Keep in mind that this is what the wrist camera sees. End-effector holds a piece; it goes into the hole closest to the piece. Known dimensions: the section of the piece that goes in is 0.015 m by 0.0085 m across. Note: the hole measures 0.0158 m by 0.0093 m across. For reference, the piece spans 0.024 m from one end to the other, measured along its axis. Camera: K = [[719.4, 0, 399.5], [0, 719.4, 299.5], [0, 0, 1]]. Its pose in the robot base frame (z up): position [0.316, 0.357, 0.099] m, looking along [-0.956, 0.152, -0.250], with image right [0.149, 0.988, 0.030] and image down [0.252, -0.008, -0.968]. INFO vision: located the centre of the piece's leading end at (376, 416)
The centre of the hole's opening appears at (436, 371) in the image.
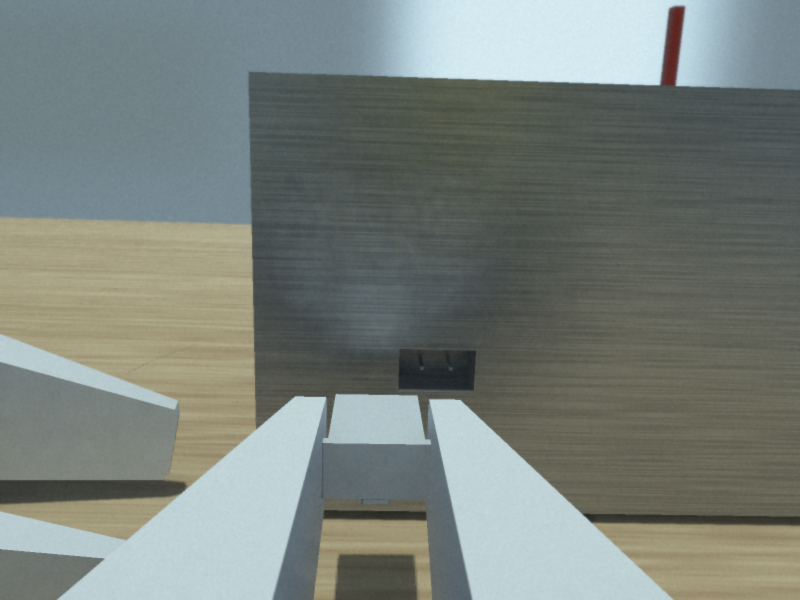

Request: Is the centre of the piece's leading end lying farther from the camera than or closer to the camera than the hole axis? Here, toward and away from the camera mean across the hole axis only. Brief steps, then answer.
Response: Tip at (376, 416), hole at (436, 371)
Gap along the axis ≈ 16.3 mm
Pushed straight in, it lands at (376, 384)
Its miss has a component of 7.4 px farther from the camera
Scale that way ≈ 4.54 px/mm
Offset = 7.4 / 4.54 = 1.6 mm
Final answer: farther
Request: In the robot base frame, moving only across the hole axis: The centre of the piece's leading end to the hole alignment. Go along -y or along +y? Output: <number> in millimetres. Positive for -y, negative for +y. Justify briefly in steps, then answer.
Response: Move right ≈ 12.7 mm, along [0.12, 0.98, 0.12]
Move farther from the camera ≈ -1.6 mm, along [0.02, 0.12, -0.99]
y: 12.7 × 0.98 + -1.6 × 0.12 = 12.3 mm
Final answer: -12.3
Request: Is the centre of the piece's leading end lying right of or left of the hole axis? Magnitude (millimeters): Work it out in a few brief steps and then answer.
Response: Tip at (376, 416), hole at (436, 371)
Gap along the axis ≈ 16.3 mm
Pushed straight in, it lands at (376, 384)
Its miss has a component of 61.1 px left
Scale that way ≈ 4.83 px/mm
Offset = 61.1 / 4.83 = 12.7 mm
Final answer: left, 12.7 mm
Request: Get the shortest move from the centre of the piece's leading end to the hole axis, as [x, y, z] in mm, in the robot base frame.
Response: [1.5, 12.3, 3.2]
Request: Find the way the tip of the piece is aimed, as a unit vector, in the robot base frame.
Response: [-0.99, 0.12, -0.06]
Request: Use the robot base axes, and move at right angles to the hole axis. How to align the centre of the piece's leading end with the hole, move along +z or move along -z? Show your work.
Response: Move right ≈ 12.7 mm, along [0.12, 0.98, 0.12]
Move farther from the camera ≈ -1.6 mm, along [0.02, 0.12, -0.99]
z: 12.7 × 0.12 + -1.6 × -0.99 = 3.1 mm
Final answer: +z
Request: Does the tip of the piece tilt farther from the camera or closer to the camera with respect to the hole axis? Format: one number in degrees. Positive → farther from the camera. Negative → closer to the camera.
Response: 4
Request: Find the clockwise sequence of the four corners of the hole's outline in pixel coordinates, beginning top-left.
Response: (399, 348), (476, 350), (473, 392), (398, 391)
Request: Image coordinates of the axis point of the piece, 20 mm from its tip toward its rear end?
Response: (376, 460)
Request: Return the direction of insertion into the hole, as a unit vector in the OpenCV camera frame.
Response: [-0.02, -0.25, 0.97]
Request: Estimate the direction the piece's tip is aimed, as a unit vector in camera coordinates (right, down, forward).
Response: [-0.03, -0.19, 0.98]
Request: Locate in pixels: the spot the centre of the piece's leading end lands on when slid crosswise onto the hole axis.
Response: (443, 401)
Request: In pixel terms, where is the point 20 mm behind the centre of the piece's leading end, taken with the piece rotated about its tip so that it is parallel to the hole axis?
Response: (375, 467)
